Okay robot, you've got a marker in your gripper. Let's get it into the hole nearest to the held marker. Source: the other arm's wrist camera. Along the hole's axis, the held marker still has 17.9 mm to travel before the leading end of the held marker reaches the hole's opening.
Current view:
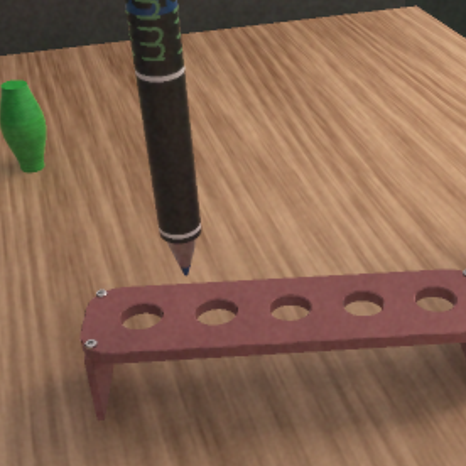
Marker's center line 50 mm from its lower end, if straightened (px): [172, 160]
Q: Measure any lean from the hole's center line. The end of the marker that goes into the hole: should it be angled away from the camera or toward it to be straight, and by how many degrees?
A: Toward the camera, 6°
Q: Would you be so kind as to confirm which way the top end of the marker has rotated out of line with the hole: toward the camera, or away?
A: Toward
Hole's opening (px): [215, 311]
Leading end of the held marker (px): [186, 274]
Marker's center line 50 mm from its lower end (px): [172, 167]
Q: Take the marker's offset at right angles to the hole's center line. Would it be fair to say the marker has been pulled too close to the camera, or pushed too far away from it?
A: pushed
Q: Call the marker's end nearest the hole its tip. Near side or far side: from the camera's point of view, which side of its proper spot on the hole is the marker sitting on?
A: Far side
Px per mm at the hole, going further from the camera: 1.5
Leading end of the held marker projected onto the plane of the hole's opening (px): [190, 310]
